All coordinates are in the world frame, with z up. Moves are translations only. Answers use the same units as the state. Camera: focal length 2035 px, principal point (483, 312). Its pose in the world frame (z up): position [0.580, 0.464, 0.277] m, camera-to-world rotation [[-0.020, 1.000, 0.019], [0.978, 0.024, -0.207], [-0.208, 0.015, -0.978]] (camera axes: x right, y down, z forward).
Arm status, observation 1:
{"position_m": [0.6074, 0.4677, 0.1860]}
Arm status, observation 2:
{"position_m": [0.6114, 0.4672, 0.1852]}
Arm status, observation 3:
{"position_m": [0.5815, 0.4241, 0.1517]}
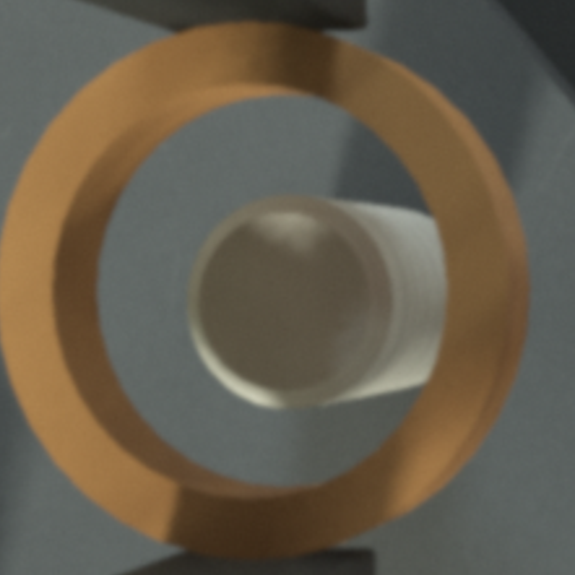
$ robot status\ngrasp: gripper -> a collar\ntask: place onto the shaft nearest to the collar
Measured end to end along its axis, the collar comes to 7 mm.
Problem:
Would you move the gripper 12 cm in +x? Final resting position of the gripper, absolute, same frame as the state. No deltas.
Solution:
[0.7015, 0.4241, 0.1517]
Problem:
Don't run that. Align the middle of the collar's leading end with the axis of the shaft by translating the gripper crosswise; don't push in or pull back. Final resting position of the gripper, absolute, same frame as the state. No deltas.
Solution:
[0.5823, 0.4220, 0.1517]
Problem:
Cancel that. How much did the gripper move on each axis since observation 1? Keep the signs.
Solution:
[-0.0259, -0.0436, -0.0343]
